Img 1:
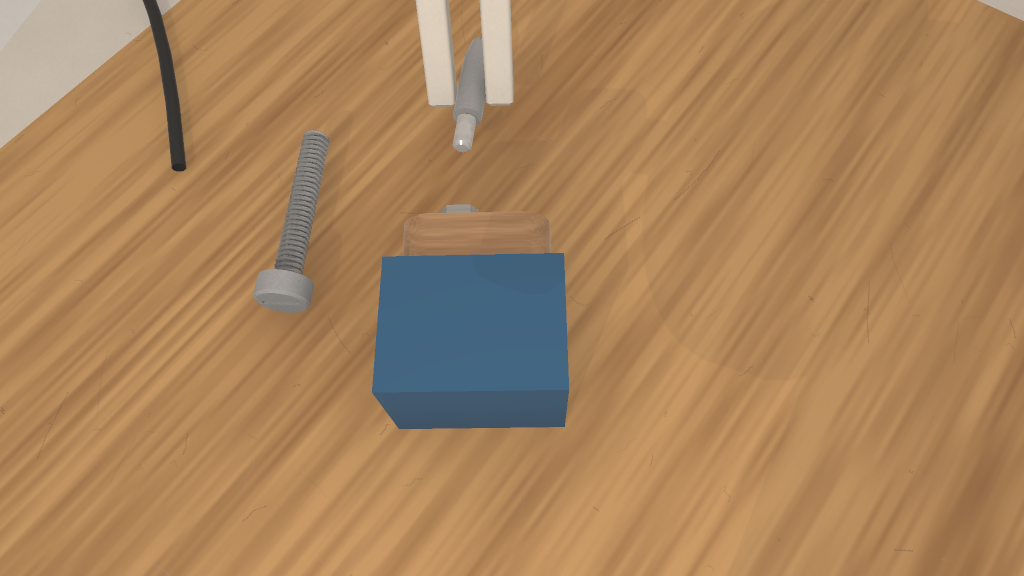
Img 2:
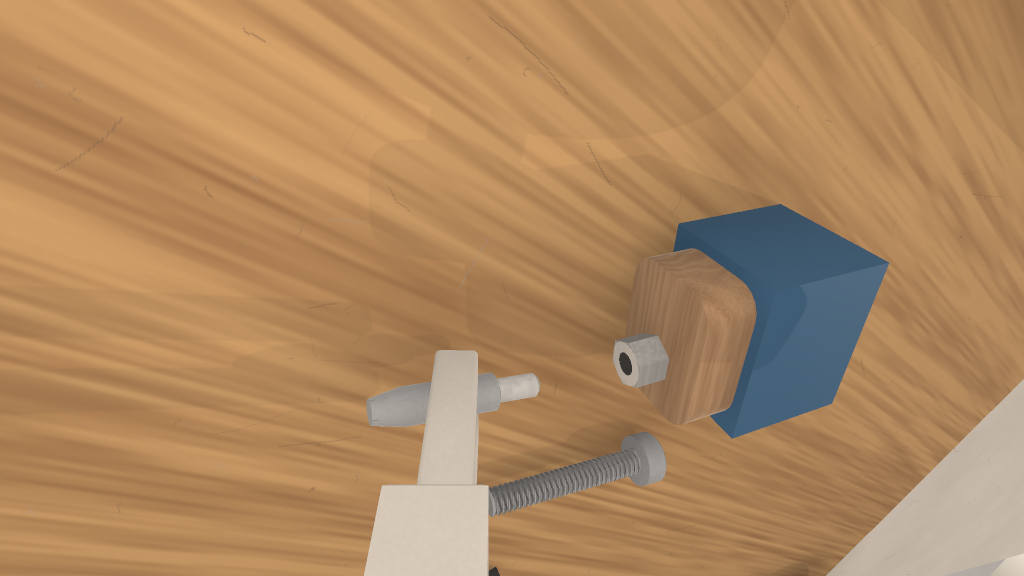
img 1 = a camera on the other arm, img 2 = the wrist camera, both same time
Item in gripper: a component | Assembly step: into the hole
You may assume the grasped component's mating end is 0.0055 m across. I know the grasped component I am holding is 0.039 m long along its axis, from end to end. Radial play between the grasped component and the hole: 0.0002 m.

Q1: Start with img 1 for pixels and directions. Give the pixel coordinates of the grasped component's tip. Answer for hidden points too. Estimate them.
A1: [461, 148]
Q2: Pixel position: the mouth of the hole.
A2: [460, 215]
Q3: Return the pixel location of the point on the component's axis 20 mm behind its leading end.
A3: [471, 92]
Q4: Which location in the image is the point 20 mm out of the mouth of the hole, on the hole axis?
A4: [462, 153]
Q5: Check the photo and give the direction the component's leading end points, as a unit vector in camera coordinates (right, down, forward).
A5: [-0.12, 0.91, -0.40]
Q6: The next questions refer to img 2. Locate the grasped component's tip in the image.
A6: [536, 384]
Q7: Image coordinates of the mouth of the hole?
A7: [625, 363]
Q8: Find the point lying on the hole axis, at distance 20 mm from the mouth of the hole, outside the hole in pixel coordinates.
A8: [551, 384]
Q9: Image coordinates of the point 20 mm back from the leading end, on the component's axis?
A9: [455, 397]
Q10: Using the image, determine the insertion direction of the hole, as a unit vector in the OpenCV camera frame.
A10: [0.92, -0.19, 0.34]
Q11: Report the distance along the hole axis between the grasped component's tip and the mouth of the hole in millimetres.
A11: 23.1 mm
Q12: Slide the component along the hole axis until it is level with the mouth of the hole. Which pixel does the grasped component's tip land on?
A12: [621, 360]
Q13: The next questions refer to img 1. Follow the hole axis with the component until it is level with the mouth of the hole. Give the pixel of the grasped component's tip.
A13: [459, 218]
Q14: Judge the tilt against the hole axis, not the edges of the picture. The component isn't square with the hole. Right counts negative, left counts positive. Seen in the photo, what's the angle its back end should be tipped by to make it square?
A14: 7°
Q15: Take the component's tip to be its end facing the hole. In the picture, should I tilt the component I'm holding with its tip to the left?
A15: No
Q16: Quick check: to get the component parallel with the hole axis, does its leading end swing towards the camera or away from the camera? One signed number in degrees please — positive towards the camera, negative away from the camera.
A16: +1
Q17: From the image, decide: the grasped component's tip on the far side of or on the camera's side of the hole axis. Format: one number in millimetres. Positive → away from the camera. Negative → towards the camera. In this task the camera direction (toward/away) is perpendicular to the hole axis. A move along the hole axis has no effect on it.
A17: +1.9
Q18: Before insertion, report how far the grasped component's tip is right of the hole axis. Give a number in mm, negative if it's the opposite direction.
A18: -0.3
